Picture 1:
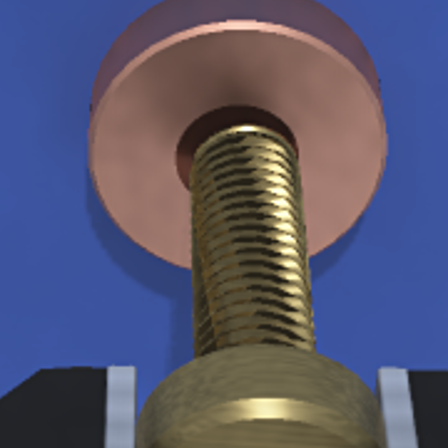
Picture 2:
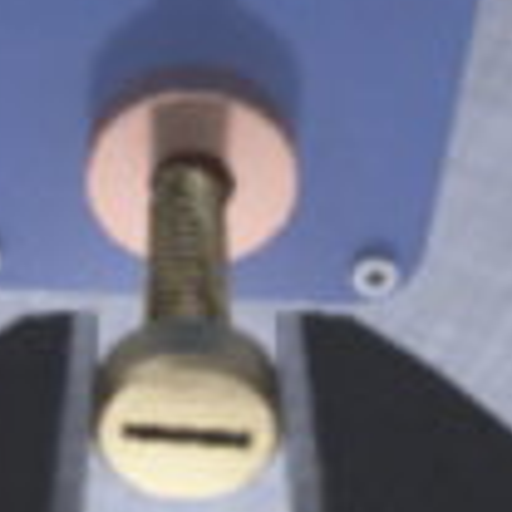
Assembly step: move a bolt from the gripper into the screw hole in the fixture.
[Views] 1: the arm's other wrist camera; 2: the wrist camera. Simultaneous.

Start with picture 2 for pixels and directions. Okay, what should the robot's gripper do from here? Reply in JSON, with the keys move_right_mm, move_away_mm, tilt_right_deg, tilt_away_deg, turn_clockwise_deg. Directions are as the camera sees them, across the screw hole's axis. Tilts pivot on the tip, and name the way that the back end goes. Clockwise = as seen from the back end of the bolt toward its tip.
{"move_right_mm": 0.5, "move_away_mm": -0.4, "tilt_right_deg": 0, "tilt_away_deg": 3, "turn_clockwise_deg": 0}
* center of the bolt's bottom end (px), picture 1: (244, 167)
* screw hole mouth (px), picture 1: (237, 158)
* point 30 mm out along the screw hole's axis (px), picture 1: (248, 428)
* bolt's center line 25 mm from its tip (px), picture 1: (257, 403)
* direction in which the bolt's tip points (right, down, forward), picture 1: [0.02, -0.71, 0.71]
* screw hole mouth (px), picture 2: (191, 185)
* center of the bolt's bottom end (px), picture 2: (187, 198)
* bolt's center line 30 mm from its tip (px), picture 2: (187, 404)
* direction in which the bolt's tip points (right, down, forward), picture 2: [0.00, -0.50, 0.86]
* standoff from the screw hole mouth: 2 mm
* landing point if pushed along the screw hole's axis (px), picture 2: (187, 188)
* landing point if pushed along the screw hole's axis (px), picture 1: (244, 154)
